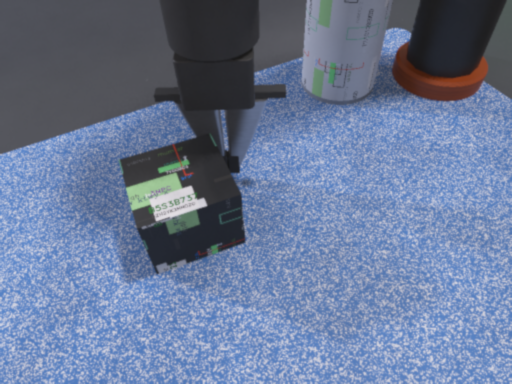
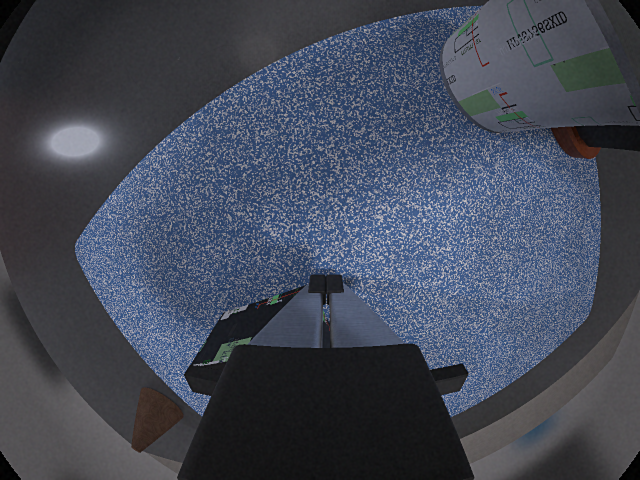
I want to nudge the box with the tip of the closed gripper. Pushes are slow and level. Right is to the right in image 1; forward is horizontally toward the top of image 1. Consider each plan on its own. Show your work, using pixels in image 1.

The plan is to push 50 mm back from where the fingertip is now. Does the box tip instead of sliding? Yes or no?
Center of mass: (184, 202)
Path: (229, 170) to (227, 219)
The push is 9 mm up, and the edge of the base is 39 mm past the center of mass.
Tipping takes table friction over about 4.3, and most tables have less.
Answer: No

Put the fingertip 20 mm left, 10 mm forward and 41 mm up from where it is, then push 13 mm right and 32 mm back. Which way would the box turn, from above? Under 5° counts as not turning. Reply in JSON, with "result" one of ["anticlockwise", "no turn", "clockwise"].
Center of mass: (184, 202)
Path: (200, 125) to (214, 154)
Looking along the push, its line passes 31 mm left of the center of mass.
Pushing on the left turns it clockwise.
Answer: {"result": "clockwise"}
